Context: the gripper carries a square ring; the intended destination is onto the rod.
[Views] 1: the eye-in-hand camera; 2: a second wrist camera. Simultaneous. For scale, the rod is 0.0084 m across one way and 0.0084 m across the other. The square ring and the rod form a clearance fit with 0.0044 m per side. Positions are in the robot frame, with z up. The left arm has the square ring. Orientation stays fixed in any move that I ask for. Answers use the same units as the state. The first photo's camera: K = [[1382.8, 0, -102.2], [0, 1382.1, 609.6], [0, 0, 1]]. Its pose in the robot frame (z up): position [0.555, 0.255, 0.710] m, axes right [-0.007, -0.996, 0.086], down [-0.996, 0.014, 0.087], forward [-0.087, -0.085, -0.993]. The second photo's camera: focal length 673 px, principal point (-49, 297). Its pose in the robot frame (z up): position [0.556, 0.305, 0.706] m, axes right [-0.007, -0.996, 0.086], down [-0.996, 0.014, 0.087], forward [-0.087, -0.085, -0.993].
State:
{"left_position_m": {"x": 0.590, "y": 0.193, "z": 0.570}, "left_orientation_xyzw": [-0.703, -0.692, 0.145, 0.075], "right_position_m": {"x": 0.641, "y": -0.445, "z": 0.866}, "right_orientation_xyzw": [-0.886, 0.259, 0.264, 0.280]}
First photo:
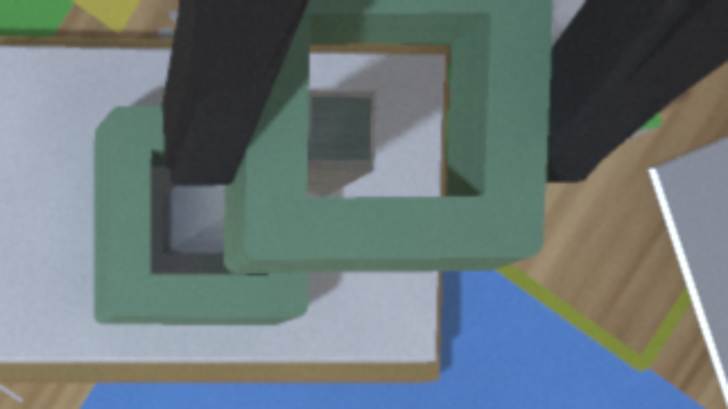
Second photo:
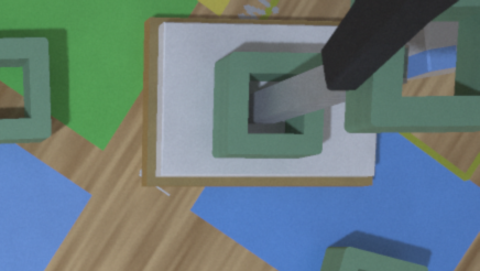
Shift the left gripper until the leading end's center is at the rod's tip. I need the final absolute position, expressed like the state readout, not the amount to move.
{"x": 0.592, "y": 0.193, "z": 0.563}
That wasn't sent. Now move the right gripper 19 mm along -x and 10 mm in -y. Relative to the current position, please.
{"x": -0.019, "y": -0.010, "z": 0.000}
